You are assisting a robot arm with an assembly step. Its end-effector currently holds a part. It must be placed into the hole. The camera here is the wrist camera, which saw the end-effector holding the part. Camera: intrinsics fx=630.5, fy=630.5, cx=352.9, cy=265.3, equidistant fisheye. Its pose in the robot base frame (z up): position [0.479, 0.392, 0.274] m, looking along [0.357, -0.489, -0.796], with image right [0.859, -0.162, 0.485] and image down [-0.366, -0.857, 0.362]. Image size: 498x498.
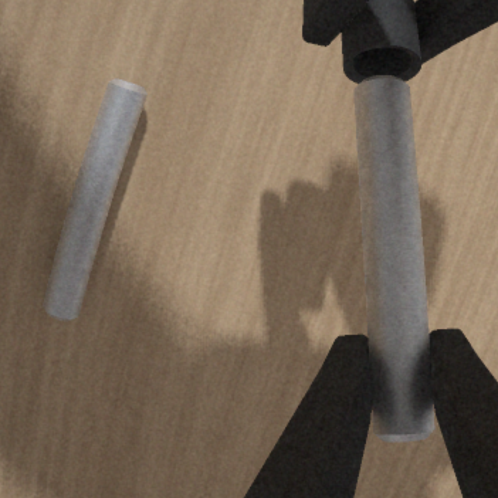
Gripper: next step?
Swing the part's tail end 6.0° toward the viewer, pivoting on its tip. Shift the part 0.7 mm to the right and 4.5 mm away from the viewer. Then push it straight in.
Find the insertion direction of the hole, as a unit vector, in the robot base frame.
[0.40, 0.71, -0.58]
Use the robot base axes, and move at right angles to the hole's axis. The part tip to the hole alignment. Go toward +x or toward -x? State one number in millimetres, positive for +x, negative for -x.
+2.1
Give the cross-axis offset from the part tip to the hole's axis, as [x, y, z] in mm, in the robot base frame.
[2.1, -3.2, -2.5]
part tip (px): x=381, y=83
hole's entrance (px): x=382, y=67
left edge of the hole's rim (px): x=352, y=69
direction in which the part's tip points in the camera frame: [-0.05, -0.99, 0.15]
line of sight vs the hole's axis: 57.5°
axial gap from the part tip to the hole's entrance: 8.3 mm
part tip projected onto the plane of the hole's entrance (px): x=379, y=58
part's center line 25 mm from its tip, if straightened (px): x=388, y=167
